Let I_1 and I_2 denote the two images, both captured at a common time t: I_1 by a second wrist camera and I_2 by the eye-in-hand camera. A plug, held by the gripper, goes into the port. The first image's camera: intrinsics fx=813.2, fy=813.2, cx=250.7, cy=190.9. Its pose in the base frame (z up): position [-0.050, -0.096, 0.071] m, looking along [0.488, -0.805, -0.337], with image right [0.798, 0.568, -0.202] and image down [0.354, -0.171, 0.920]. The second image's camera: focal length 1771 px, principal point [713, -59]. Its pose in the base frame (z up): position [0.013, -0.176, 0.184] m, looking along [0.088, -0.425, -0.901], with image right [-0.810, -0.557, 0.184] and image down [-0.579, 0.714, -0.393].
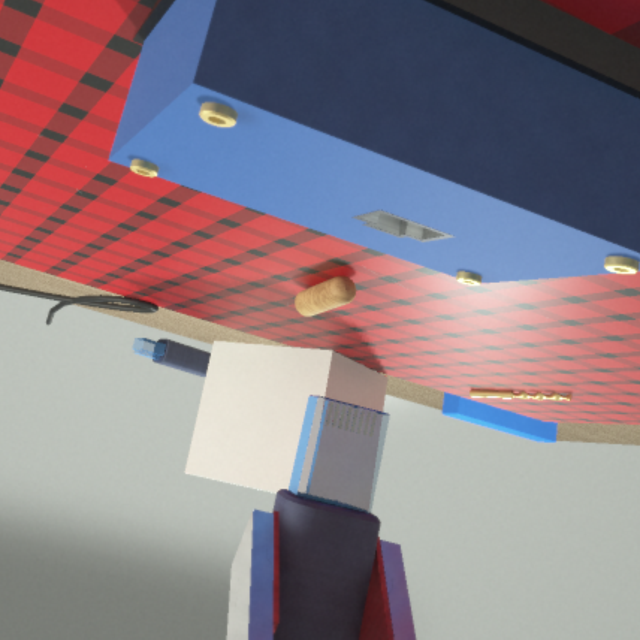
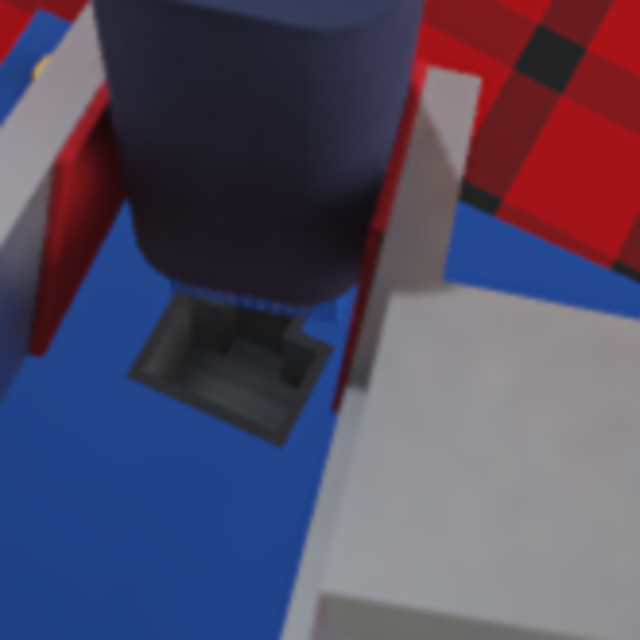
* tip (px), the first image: [348, 404]
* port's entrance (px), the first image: [402, 226]
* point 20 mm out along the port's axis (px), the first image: [379, 344]
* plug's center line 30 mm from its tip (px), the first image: [306, 607]
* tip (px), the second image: [266, 265]
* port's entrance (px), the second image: [231, 361]
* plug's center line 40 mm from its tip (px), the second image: [269, 22]
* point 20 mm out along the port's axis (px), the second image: [228, 291]
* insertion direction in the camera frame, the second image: [-0.22, 0.47, 0.85]
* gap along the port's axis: 30.3 mm
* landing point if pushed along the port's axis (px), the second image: [265, 376]
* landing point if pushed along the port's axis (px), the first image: [386, 221]

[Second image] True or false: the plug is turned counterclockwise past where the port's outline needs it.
True

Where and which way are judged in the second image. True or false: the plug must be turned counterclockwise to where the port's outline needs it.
False

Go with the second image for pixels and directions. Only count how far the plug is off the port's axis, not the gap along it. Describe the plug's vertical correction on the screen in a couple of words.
Move it up

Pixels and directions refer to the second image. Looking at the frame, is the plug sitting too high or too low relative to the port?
Too low

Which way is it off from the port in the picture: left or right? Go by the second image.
Right

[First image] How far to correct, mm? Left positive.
-2.8 mm
